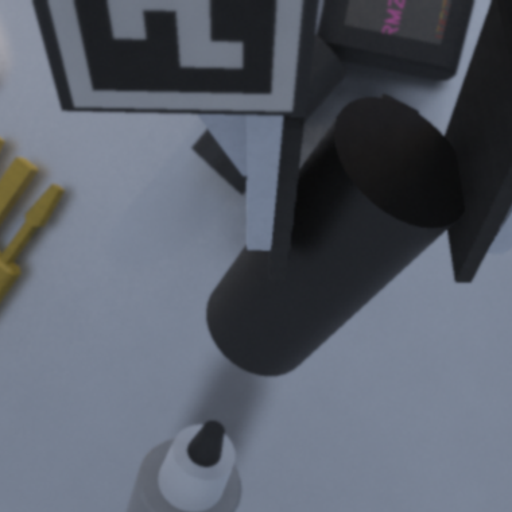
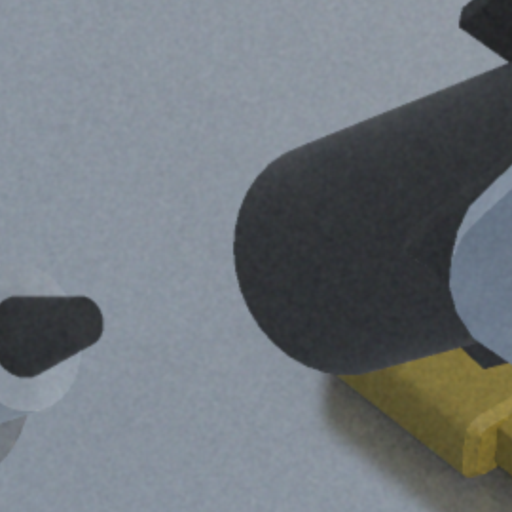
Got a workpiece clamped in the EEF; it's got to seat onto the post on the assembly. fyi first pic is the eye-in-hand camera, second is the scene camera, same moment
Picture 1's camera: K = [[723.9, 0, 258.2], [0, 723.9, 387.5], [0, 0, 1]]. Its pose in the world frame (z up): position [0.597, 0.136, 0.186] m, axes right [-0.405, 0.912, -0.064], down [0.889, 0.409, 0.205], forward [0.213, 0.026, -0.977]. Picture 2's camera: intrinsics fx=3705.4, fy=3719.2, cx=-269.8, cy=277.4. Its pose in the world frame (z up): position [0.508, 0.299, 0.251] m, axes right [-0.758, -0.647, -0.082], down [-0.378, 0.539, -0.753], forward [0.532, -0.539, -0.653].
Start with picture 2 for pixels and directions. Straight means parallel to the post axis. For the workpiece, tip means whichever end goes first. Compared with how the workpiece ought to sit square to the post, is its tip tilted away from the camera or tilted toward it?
Away from the camera
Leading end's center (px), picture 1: (258, 325)
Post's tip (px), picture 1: (214, 429)
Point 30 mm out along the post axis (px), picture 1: (264, 314)
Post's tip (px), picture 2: (83, 321)
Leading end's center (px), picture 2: (336, 258)
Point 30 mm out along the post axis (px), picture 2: (360, 249)
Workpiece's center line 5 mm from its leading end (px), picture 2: (373, 246)
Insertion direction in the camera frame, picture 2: [-0.54, 0.17, 0.82]
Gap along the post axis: 27.3 mm
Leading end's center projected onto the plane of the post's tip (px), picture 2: (86, 323)
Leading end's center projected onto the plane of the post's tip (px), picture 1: (213, 428)
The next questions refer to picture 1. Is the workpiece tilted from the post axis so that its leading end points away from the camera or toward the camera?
Away
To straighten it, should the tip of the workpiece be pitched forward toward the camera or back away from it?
The tip should be pitched forward toward the camera.
